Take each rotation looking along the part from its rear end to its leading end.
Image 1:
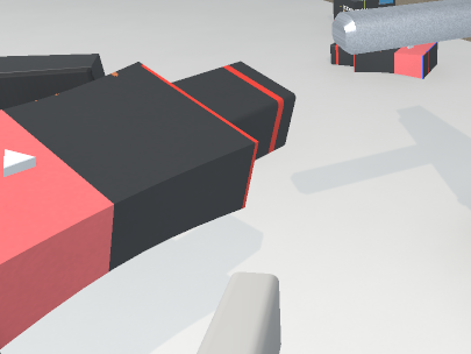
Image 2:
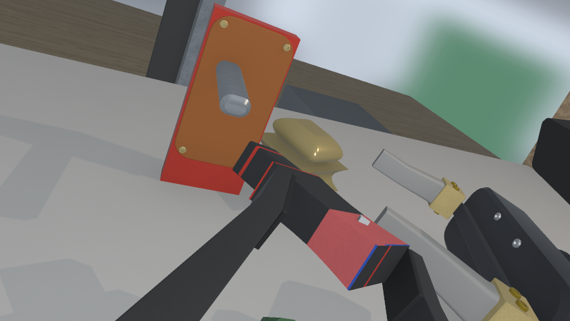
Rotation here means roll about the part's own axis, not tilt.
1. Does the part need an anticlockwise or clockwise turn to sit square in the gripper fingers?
Clockwise
